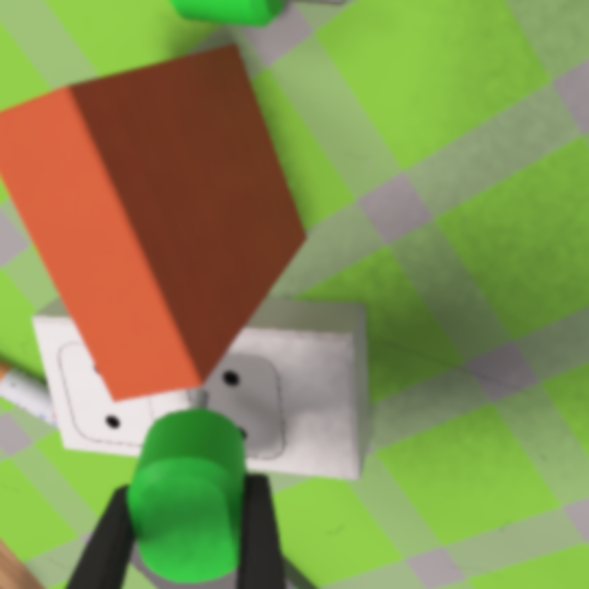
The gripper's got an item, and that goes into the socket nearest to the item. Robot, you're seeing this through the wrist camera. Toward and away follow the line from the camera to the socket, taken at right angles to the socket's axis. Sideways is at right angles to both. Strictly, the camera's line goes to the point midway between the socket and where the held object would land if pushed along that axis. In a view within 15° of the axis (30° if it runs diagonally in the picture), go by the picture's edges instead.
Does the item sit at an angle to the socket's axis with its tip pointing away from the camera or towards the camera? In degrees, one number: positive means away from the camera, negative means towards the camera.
9

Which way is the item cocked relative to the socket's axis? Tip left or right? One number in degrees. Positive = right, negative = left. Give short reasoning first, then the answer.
Tip at x=205, y=423
30 mm back along its center line: x=192, y=498
If it were straight, that would be at x=157, y=497
The difference has a component of 30.2 px right
At about 4.2 px/mm, that's 30.2 / 4.2 = 7.2 mm
Its back end leans asin(7.2 / 30) = 14° that way, so its tip points left
Final answer: -14

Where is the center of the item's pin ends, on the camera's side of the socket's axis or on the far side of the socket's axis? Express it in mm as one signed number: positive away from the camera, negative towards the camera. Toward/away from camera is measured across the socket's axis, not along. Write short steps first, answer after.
Tip at x=205, y=423, socket at x=234, y=406
Gap along the axis ≈ 8.7 mm
Pushed straight in, it lands at x=217, y=405
Its miss has a component of 7.9 px away from the camera
Scale that way ≈ 2.7 px/mm
Offset = 7.9 / 2.7 = 2.9 mm
Final answer: 2.9

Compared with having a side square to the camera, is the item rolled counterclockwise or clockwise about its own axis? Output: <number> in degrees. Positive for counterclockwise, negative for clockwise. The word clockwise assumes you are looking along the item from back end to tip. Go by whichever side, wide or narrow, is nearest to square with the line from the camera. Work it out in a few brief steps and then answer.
Across its tip, its midline runs from x=198, y=423 to x=213, y=422
Square to the camera, that would run from x=198, y=422 to x=213, y=424
So it's rolled about 15° counterclockwise
Final answer: 15
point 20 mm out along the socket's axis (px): x=208, y=450
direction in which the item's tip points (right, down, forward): [-0.06, -0.38, 0.92]
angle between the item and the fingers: 0 degrees
